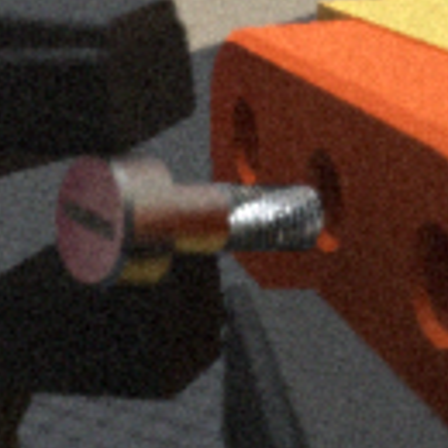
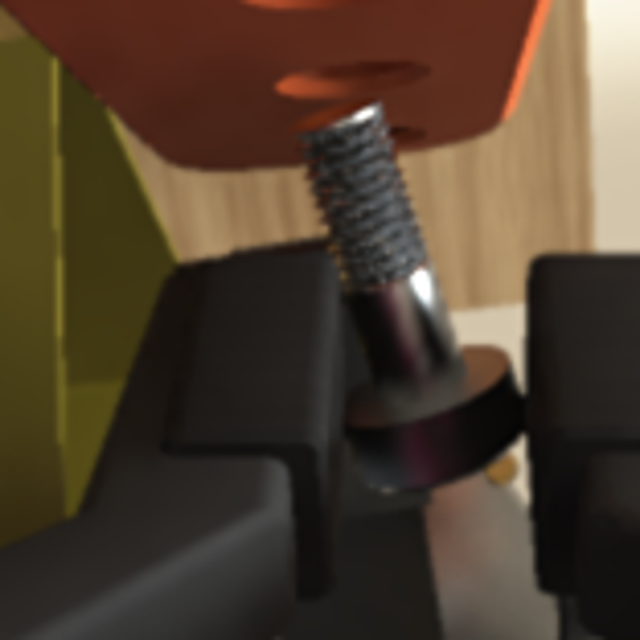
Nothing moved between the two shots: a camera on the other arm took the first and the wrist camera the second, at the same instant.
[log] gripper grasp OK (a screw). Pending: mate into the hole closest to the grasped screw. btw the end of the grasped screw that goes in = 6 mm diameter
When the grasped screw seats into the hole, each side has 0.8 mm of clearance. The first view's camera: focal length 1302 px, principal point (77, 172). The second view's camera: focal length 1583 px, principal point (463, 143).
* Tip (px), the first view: (302, 218)
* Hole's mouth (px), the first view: (323, 200)
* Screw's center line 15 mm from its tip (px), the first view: (166, 219)
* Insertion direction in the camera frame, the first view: [0.98, -0.09, 0.17]
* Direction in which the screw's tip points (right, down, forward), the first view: [0.85, 0.01, 0.53]
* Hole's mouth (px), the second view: (354, 79)
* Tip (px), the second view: (333, 114)
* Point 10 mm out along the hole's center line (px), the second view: (373, 243)
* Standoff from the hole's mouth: 1.9 mm
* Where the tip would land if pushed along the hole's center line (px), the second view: (330, 82)
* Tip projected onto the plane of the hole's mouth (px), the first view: (323, 216)
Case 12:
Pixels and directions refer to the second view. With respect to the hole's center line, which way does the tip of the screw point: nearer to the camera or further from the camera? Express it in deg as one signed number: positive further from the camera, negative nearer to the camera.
-20
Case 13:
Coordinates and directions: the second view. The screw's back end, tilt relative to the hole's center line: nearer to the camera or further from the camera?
Further
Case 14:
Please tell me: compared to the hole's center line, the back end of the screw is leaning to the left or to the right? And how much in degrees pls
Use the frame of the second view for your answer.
11° right
